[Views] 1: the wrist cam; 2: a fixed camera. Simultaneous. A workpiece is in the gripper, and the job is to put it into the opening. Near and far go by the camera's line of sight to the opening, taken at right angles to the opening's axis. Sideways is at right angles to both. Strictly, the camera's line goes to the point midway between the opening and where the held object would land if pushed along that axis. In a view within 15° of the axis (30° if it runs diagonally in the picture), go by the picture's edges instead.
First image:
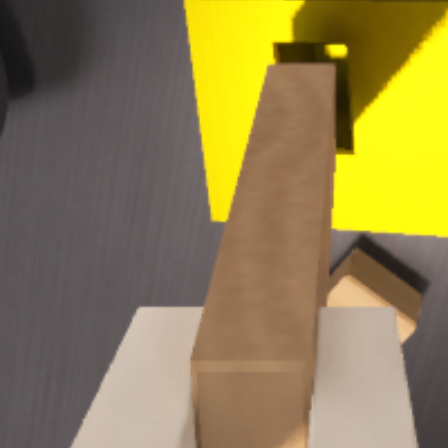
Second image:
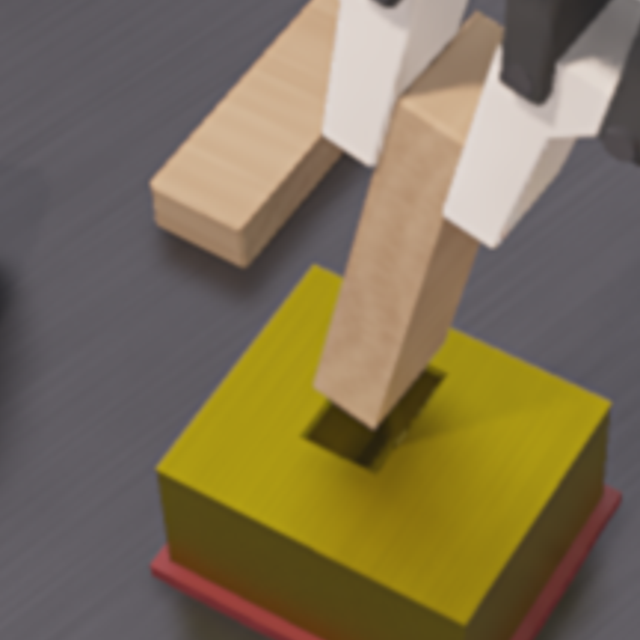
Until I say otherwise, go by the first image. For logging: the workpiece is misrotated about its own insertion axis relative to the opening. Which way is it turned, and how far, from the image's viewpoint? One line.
clockwise 3.2 degrees

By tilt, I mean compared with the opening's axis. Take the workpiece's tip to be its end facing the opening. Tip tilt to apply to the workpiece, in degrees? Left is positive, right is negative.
-9.8°

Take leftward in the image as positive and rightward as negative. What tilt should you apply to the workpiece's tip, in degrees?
-9.8°

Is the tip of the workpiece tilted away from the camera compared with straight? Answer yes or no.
yes

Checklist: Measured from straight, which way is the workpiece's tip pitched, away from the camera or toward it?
The tip is pitched 6.8° away from the camera.

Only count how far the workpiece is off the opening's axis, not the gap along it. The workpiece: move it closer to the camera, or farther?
Farther
